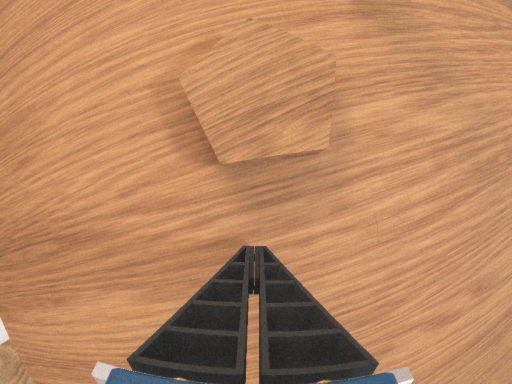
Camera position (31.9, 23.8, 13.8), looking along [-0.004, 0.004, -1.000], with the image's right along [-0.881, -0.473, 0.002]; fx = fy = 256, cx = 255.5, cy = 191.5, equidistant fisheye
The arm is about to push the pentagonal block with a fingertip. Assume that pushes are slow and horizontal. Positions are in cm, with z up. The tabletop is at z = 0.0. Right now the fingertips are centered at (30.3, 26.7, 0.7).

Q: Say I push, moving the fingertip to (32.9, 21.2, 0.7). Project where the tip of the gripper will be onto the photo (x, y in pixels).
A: (260, 138)

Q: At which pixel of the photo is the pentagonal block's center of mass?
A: (262, 93)

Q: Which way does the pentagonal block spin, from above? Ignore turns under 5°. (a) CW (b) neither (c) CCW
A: b

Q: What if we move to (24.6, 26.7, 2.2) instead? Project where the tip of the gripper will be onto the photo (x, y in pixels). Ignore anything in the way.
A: (352, 307)

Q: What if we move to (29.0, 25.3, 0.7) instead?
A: (290, 241)

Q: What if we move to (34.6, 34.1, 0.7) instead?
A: (136, 319)

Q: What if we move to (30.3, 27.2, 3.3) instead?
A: (248, 277)
